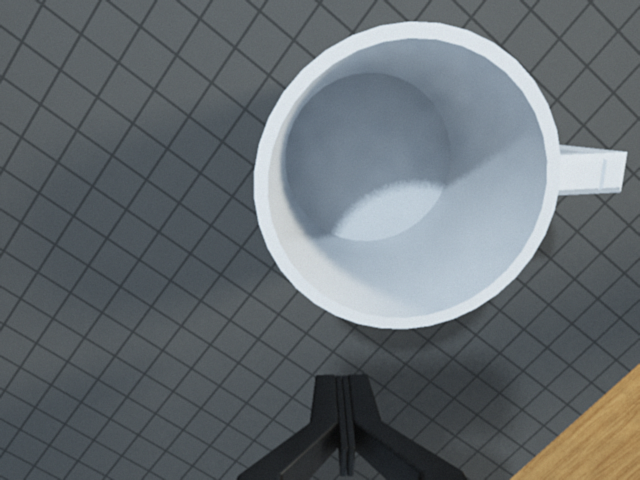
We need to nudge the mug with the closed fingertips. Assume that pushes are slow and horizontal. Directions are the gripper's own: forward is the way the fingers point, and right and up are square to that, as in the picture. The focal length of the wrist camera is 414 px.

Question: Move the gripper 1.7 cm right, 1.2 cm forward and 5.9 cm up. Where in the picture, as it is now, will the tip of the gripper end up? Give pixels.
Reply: (399, 219)

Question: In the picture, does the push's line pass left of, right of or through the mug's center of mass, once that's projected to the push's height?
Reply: Through it

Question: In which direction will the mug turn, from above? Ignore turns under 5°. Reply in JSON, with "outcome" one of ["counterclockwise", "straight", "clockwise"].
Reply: {"outcome": "straight"}

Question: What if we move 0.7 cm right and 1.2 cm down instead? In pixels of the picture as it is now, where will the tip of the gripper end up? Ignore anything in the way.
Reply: (359, 411)

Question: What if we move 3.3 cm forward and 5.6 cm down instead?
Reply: (333, 419)

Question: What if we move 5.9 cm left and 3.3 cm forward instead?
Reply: (194, 328)

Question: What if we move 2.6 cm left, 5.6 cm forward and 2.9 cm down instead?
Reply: (280, 343)

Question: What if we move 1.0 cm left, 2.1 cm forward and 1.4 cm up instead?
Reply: (312, 318)

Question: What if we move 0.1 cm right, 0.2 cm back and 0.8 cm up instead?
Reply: (344, 375)

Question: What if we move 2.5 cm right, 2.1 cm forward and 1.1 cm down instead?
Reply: (397, 366)
